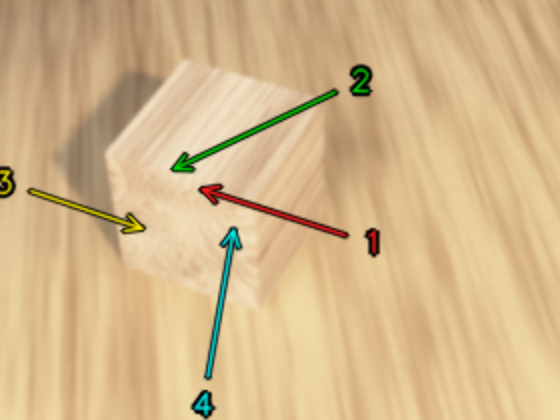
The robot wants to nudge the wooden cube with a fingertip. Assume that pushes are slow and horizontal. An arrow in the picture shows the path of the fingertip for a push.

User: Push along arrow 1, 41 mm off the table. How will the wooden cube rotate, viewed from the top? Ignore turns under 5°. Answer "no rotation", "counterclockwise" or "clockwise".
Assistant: clockwise
